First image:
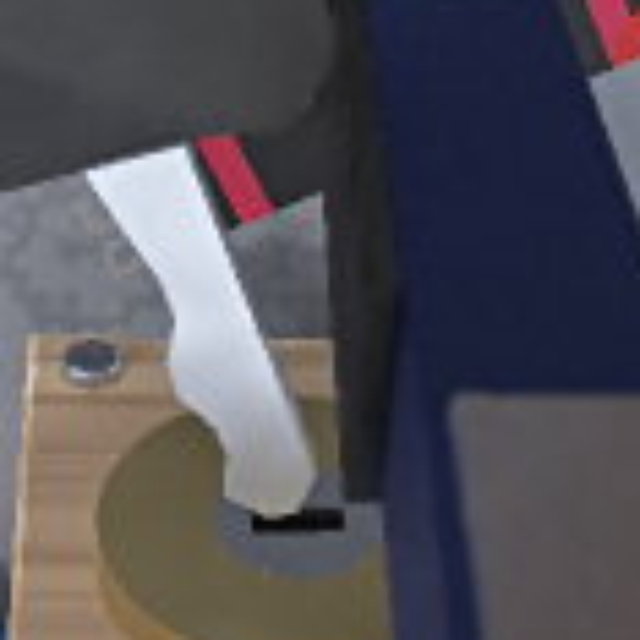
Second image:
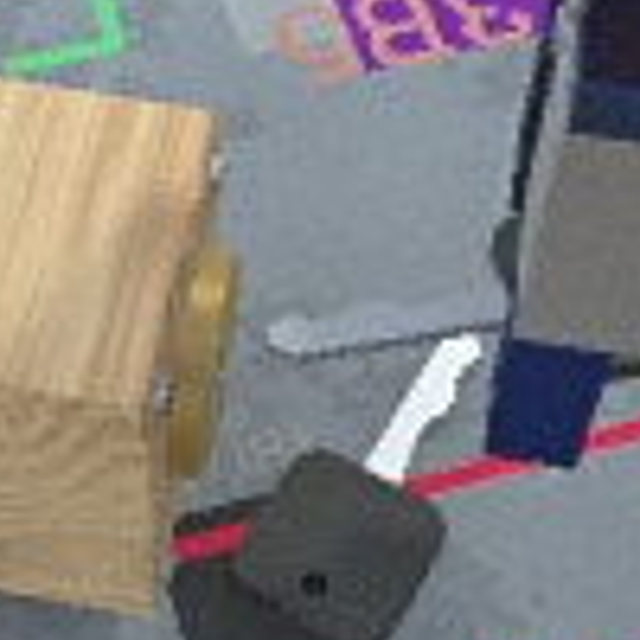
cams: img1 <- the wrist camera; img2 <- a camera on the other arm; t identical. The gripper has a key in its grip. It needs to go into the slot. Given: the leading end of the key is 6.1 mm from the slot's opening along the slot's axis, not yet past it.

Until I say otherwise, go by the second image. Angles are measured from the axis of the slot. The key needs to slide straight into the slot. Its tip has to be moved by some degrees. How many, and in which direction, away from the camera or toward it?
8.6 degrees, away from the camera.
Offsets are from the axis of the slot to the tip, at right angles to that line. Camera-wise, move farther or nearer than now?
Farther
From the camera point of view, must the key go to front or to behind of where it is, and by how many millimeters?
To behind, 3.1 mm
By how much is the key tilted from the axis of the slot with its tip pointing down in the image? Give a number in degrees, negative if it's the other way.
18.8
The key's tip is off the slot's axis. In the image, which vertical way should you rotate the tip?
Up
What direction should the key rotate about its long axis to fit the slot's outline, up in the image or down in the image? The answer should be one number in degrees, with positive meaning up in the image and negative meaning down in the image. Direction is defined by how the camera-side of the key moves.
-3.5
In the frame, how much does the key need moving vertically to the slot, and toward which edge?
4.2 mm, toward the bottom edge
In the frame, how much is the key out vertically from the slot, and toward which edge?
4.2 mm, toward the top edge
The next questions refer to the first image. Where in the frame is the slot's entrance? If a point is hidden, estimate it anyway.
(297, 520)
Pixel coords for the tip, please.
(281, 503)
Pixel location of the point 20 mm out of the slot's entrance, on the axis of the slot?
(319, 297)
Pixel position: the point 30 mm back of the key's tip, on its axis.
(136, 161)
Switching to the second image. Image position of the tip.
(269, 343)
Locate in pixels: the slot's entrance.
(219, 368)
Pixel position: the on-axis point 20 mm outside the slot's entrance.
(371, 393)
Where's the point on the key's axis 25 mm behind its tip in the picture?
(459, 311)
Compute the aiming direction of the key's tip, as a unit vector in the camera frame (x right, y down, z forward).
[-0.98, 0.16, -0.08]
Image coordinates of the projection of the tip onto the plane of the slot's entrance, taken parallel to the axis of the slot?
(222, 335)
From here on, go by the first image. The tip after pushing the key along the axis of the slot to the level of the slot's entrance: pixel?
(276, 566)
